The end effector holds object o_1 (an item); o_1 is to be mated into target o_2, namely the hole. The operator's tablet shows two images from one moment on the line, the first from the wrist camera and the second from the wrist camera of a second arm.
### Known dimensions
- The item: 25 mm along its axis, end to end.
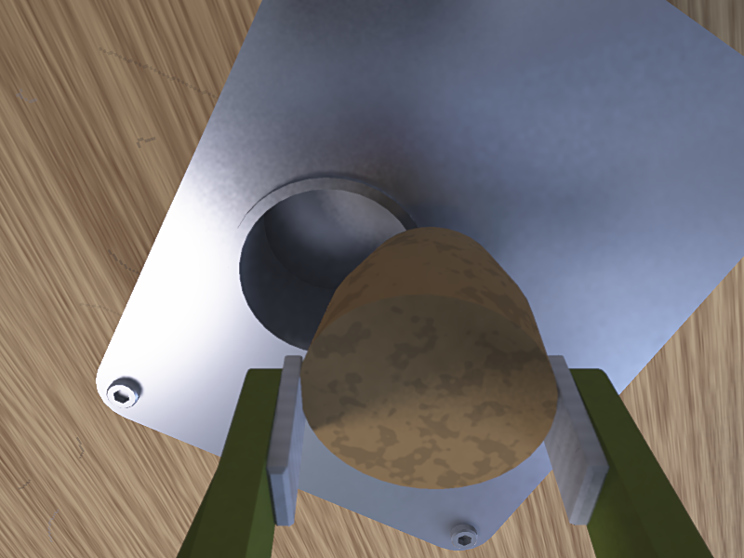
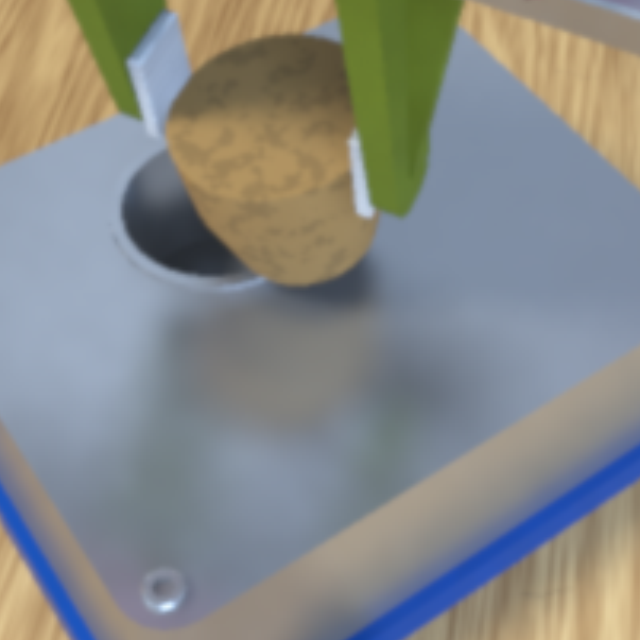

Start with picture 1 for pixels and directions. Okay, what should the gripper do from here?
Swing the item's tail end 7° right and 6° towards the camera, pivoting on its leading end. Move the item 16 mm left and 1 mm towards the camera. Then slide it straight in.

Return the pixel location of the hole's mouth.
(329, 276)

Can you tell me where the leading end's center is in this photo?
(430, 289)

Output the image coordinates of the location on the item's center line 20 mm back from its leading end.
(426, 374)

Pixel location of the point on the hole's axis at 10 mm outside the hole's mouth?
(325, 305)

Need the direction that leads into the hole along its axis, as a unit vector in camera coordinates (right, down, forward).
[-0.01, -0.42, 0.91]

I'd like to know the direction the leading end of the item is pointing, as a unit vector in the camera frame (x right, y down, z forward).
[0.11, -0.51, 0.85]

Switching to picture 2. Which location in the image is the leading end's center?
(306, 225)

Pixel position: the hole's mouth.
(216, 203)

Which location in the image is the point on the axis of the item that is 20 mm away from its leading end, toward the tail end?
(281, 137)

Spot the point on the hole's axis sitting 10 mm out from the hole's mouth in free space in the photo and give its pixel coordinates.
(212, 158)

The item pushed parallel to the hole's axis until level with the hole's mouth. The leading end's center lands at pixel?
(306, 241)

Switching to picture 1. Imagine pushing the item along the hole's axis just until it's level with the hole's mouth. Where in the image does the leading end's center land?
(428, 279)

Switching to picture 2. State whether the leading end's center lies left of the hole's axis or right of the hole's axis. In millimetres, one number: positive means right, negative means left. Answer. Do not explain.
13
